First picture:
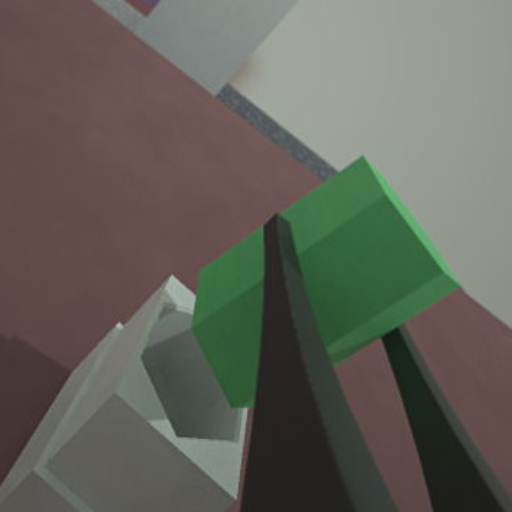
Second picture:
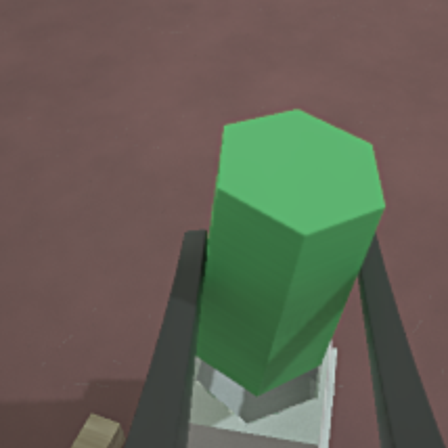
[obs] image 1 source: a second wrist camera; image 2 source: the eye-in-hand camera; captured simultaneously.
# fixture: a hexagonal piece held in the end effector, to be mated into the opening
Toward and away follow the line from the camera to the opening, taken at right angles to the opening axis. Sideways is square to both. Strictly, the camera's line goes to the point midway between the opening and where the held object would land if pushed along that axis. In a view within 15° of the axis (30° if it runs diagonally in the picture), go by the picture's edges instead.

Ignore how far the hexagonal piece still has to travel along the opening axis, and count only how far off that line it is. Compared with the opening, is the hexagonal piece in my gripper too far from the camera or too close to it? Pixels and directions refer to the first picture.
It's too close to the camera.
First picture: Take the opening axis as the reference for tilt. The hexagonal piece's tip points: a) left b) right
a
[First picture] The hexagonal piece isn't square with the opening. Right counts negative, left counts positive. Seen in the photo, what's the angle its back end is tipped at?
-10°
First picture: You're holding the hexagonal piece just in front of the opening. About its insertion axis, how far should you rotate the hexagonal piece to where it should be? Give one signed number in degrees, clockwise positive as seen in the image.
+10°
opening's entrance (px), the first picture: [197, 366]
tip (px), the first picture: [234, 334]
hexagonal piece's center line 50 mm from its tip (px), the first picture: [370, 242]
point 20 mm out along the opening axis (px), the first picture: [239, 324]
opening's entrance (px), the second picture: [261, 354]
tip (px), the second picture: [258, 326]
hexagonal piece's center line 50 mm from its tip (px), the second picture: [290, 205]
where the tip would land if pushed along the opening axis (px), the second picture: [260, 360]
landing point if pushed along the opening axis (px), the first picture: [197, 372]
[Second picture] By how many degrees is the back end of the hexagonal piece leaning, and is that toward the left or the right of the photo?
10°, toward the right.
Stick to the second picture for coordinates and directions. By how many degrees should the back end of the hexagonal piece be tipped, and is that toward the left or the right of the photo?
10°, toward the left.
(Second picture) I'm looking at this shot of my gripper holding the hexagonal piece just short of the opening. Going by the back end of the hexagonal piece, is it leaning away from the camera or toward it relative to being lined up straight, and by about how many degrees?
Toward the camera, 2°
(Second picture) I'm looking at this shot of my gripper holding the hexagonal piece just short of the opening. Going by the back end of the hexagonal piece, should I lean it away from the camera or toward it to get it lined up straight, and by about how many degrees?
Away from the camera, 2°
